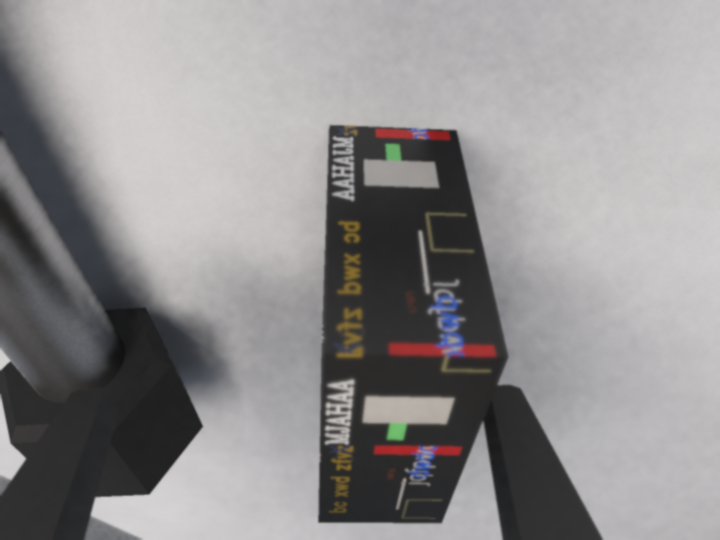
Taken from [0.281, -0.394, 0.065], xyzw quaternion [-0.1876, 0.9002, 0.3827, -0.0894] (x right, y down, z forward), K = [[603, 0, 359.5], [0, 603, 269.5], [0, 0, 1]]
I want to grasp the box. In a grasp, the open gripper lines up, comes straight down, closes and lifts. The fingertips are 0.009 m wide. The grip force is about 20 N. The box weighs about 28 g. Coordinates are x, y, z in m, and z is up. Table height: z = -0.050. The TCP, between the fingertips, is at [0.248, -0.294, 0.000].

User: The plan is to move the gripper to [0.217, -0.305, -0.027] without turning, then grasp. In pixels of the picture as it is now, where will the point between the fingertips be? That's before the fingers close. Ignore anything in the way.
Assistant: [450, 299]

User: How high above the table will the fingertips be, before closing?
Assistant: 0.023 m

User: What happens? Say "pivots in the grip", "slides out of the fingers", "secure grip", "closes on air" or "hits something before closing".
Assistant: secure grip

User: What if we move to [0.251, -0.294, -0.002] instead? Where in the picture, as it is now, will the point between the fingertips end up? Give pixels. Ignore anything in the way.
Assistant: [287, 389]

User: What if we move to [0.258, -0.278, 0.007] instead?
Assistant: [226, 457]

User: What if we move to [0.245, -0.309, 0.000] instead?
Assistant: [345, 361]
